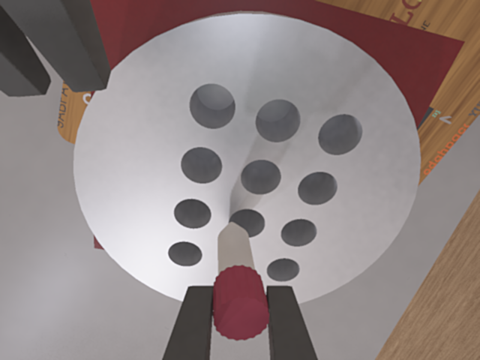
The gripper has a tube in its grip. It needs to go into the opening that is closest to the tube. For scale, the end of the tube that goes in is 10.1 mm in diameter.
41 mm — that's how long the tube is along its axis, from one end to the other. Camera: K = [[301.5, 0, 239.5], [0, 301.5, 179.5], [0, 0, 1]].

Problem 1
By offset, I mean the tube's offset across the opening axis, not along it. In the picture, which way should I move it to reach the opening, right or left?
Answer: right
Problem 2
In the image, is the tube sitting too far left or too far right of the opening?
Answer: Left
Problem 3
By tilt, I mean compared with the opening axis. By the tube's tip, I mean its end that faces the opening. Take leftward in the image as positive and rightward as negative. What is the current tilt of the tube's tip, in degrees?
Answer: 4°
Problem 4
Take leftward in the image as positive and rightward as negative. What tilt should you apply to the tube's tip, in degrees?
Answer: -4°
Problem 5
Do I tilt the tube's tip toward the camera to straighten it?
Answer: Yes.
